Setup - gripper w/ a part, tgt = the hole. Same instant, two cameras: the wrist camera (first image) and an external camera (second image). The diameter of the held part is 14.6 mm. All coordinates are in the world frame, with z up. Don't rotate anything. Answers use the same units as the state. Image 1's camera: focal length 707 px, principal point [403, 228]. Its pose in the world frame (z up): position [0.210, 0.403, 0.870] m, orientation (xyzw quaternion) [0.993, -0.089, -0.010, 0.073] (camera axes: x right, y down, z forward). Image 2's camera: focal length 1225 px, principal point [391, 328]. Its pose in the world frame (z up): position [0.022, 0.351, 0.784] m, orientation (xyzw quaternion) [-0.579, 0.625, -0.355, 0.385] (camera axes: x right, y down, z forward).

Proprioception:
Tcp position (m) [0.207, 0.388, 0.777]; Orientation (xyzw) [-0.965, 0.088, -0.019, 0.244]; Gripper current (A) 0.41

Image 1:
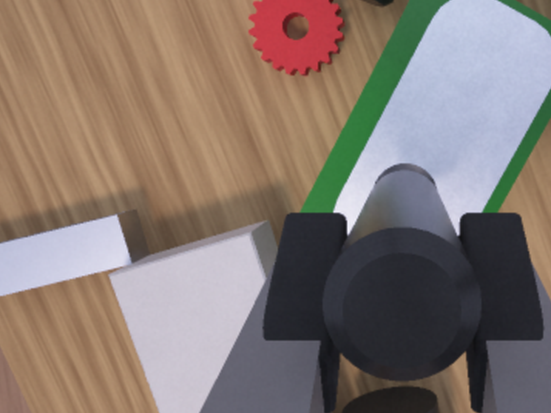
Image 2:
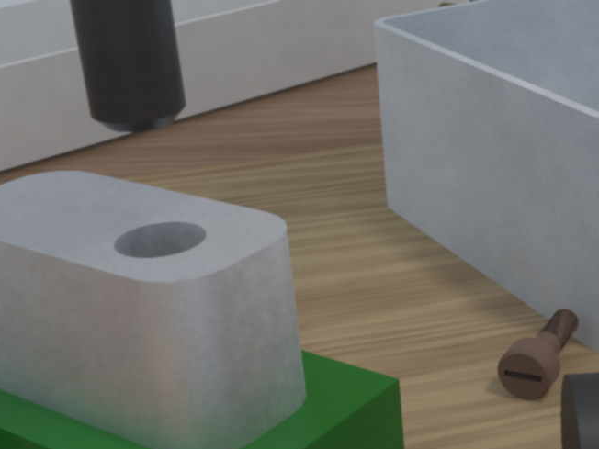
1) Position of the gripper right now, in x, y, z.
[0.207, 0.388, 0.777]
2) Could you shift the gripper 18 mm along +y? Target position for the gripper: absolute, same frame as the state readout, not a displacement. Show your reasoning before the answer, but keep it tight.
Now at [0.207, 0.388, 0.777]
Move by [0.000, 0.018, 0.000]
x: 0.207 + 0.000 = 0.207
y: 0.388 + 0.018 = 0.406
z: 0.777 + 0.000 = 0.777
So: [0.207, 0.406, 0.777]
